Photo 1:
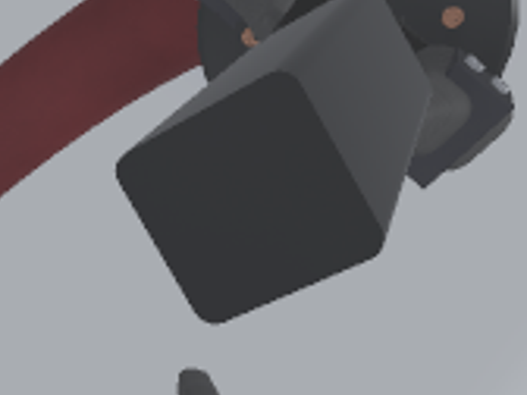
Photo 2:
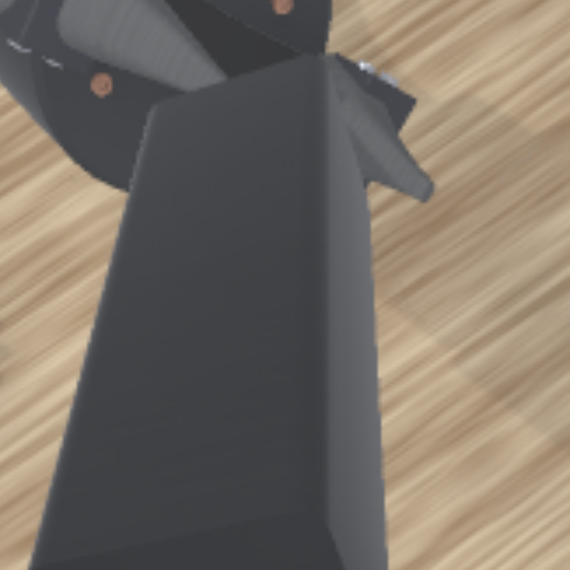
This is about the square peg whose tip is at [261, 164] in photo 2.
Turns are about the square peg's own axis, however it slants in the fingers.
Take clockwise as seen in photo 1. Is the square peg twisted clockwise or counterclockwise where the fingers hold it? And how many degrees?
Clockwise, 19 degrees
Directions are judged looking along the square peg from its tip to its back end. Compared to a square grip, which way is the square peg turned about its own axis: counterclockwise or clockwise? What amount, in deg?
Clockwise, 19 degrees
